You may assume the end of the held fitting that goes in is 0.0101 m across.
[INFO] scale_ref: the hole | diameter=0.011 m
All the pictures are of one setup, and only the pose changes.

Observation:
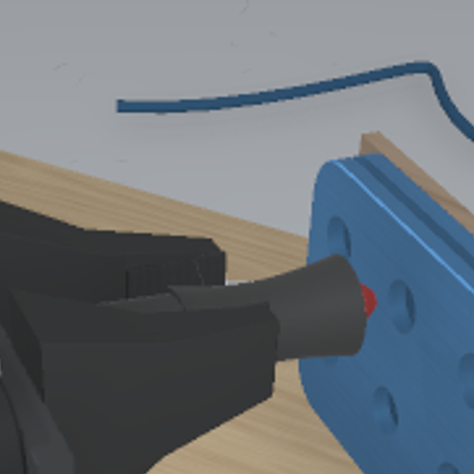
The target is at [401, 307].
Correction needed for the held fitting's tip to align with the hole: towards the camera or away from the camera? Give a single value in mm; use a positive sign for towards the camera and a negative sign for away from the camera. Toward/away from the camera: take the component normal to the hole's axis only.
-0.8
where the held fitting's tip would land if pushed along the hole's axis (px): [400, 293]

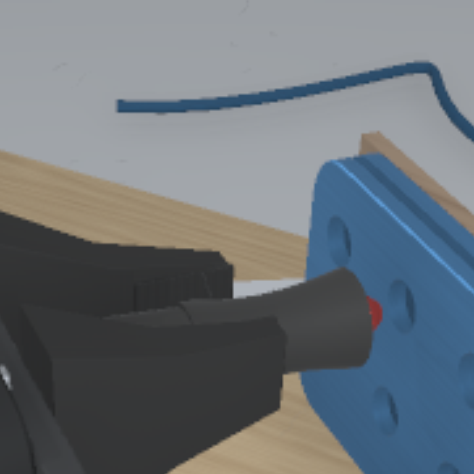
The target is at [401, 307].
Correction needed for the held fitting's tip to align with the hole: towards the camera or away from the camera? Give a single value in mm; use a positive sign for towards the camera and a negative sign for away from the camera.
0.0
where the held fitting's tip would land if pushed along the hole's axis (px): [401, 307]

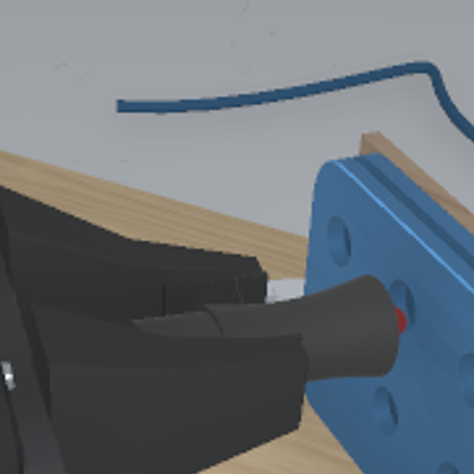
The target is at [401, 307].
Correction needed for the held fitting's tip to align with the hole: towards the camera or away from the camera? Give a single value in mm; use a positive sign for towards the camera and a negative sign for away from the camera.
-4.1
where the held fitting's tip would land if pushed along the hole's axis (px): [413, 317]

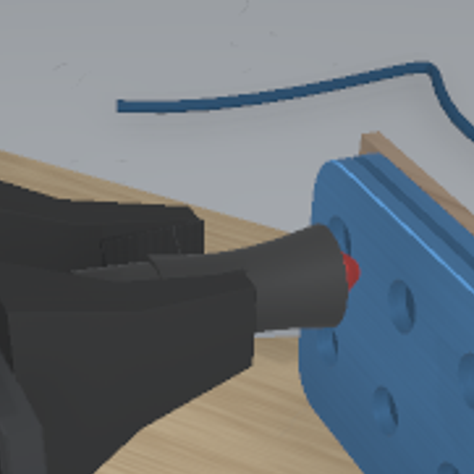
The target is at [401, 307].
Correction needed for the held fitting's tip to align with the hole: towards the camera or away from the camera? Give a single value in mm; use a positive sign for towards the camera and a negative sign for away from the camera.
-3.5
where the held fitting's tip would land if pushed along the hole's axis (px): [402, 260]

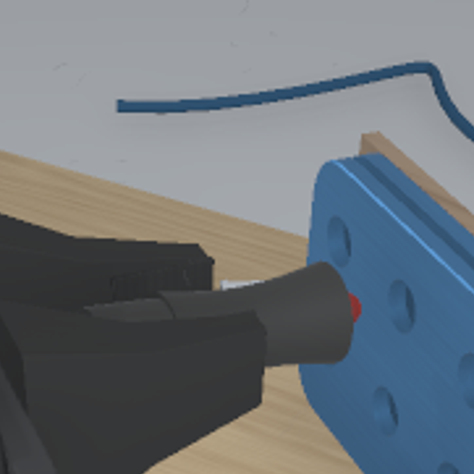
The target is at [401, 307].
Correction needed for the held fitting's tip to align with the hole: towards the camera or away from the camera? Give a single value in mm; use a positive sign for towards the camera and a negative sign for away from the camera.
-0.6
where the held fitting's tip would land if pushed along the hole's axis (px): [401, 297]

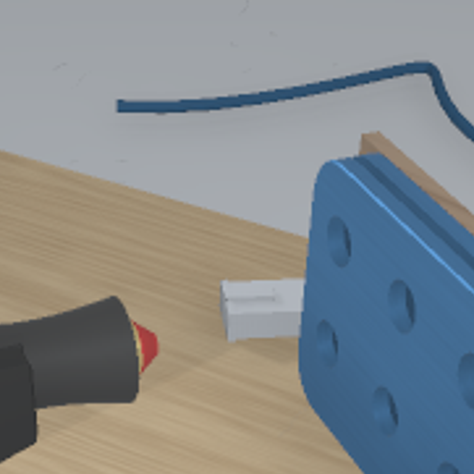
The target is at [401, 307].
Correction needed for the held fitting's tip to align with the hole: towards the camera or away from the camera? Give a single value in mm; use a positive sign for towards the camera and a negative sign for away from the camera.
-1.8
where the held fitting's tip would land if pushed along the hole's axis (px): [403, 291]

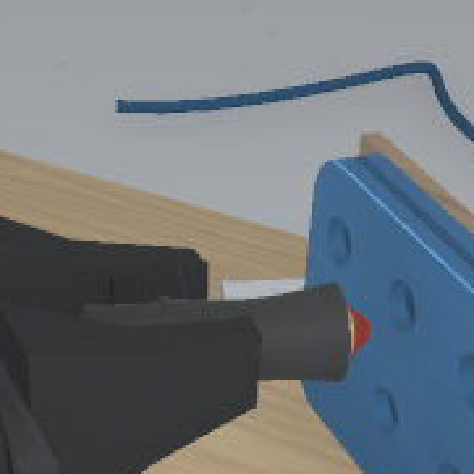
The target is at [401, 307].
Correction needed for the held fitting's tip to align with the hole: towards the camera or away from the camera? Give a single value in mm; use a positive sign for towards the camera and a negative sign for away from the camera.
0.4
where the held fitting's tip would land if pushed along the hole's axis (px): [402, 321]
